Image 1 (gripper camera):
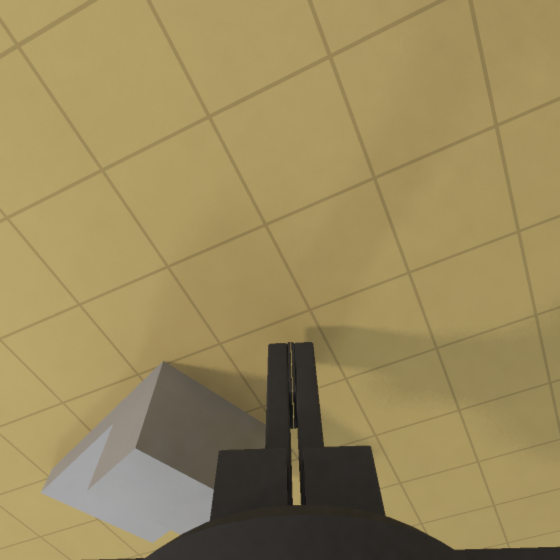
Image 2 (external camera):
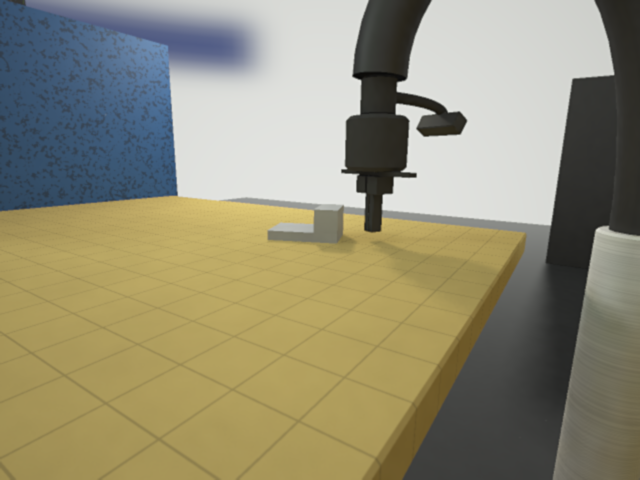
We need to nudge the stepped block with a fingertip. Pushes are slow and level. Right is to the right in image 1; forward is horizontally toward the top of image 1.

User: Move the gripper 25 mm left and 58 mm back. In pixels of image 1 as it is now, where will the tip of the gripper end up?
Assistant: [229, 465]

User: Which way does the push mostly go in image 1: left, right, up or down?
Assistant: down

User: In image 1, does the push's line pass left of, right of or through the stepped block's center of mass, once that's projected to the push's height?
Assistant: Right of it

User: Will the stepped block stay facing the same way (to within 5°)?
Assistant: No
